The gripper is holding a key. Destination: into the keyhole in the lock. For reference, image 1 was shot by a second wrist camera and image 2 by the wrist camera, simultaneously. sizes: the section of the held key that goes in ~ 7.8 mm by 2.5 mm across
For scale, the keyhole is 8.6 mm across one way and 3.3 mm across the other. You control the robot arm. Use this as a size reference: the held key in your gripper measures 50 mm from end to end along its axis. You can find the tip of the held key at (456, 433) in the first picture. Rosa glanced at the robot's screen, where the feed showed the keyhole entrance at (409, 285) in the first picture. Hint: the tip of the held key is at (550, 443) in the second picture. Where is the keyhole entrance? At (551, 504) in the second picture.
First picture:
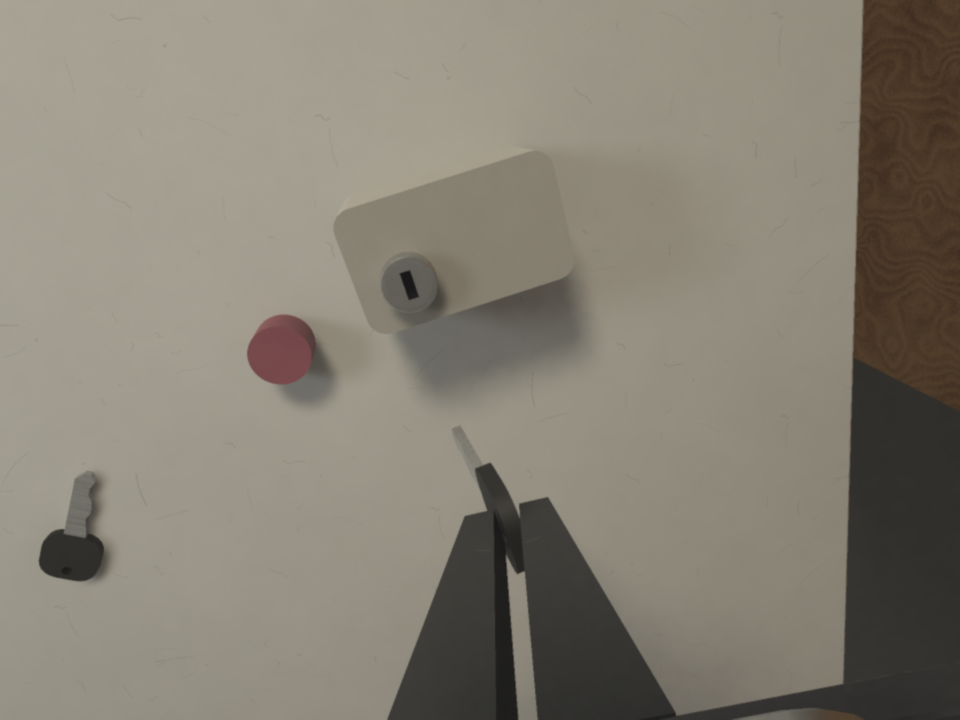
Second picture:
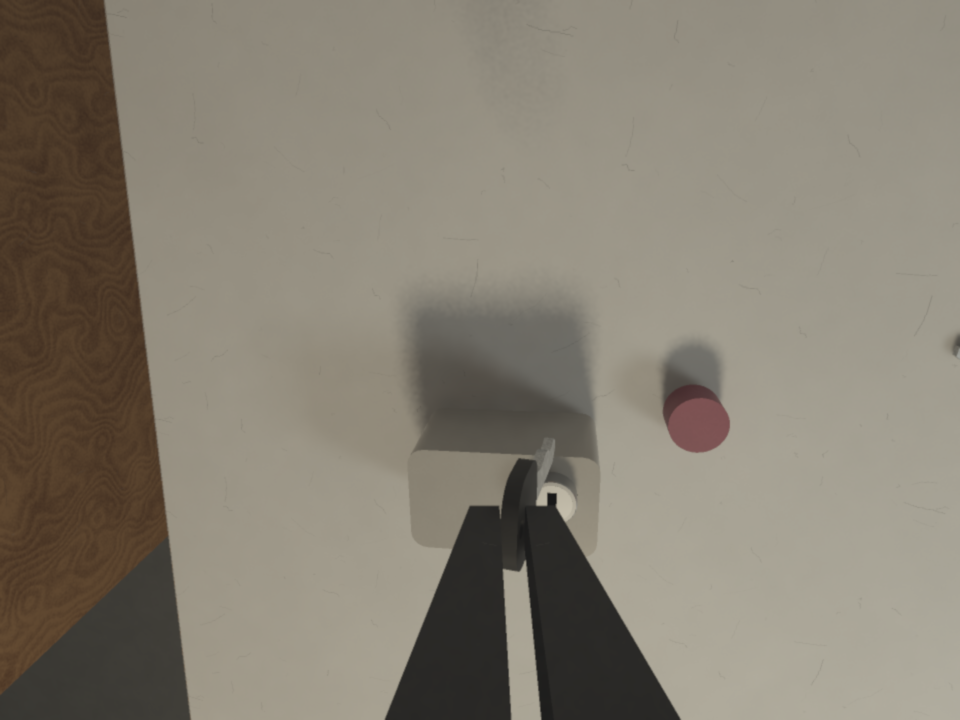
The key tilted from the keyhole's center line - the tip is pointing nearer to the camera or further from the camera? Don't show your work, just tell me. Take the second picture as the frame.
Further
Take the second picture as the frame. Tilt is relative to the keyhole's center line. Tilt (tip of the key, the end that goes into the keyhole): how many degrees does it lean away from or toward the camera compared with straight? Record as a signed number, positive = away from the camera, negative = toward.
2.6°
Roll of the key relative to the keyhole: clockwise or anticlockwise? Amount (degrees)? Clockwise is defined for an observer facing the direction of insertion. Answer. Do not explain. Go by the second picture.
Clockwise, 1.1°
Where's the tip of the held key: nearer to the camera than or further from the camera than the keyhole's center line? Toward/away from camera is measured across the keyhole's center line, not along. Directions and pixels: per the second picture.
Nearer
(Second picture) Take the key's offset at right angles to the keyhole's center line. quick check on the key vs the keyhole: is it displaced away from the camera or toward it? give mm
toward the camera, 36.2 mm
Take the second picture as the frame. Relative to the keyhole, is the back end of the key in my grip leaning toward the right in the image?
No
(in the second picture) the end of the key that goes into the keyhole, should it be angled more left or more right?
left
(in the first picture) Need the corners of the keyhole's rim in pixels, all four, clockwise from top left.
(399, 273), (410, 269), (419, 297), (408, 300)
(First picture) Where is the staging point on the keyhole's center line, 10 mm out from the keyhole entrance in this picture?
(410, 294)
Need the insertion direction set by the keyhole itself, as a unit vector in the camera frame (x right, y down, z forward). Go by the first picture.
[-0.14, -0.36, 0.92]
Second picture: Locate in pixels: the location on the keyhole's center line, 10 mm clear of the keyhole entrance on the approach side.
(550, 520)
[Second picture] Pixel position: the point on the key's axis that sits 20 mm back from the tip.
(536, 474)
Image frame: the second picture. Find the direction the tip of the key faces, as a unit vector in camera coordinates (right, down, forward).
[0.27, -0.26, 0.93]
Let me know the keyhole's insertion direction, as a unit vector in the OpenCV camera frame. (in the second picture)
[0.14, -0.31, 0.94]
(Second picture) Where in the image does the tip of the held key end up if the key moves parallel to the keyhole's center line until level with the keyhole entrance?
(552, 404)
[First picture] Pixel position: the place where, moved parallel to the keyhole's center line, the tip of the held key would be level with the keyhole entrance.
(447, 391)
